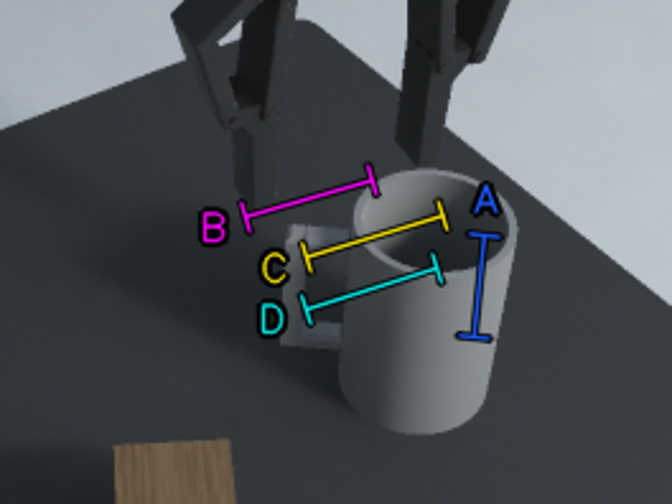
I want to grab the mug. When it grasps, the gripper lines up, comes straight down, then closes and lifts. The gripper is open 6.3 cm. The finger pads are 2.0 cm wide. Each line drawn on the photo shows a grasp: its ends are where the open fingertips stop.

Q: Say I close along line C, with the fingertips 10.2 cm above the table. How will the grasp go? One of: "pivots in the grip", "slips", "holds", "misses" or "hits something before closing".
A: misses
